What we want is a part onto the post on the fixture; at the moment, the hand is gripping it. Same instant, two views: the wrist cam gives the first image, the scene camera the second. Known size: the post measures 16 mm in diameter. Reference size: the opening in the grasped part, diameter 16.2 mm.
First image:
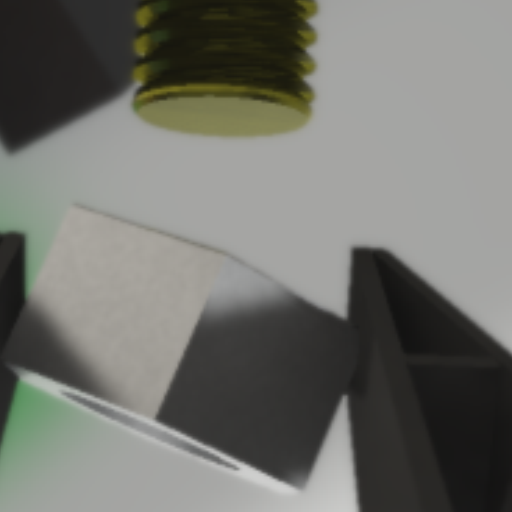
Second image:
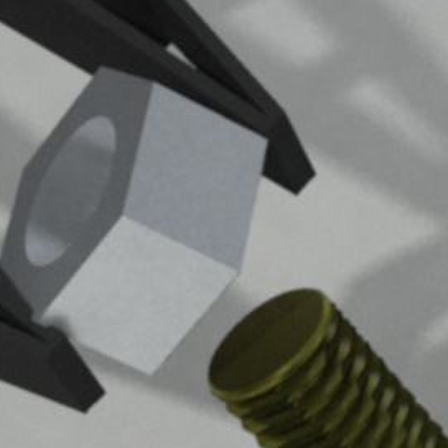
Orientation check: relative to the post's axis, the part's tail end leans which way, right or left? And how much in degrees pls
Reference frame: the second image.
left, 20.8°

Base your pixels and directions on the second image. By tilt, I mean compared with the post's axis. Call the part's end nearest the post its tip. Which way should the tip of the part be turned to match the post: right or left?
Left

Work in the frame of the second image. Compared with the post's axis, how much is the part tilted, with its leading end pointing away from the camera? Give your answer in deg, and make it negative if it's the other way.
2.9

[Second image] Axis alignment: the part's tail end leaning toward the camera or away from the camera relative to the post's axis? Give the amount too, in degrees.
toward, 2.9°

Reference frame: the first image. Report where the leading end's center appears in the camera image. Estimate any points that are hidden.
[215, 280]

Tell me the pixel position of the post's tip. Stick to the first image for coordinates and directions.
[222, 118]

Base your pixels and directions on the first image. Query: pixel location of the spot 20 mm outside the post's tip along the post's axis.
[212, 353]

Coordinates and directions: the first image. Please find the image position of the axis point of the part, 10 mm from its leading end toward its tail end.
[167, 390]

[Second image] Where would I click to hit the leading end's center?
[182, 245]

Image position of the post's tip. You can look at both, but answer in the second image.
[265, 339]

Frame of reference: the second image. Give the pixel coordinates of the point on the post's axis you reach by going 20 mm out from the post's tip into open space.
[146, 203]

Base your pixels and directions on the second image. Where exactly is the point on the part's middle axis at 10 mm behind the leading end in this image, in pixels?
[99, 205]

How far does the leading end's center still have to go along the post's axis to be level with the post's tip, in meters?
0.0139 m

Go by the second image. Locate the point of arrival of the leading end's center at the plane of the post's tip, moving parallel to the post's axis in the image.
[264, 339]

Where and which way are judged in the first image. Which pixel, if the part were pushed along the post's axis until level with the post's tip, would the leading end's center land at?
[222, 117]

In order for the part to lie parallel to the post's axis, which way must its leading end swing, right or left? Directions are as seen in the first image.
left

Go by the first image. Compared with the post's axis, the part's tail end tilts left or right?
left
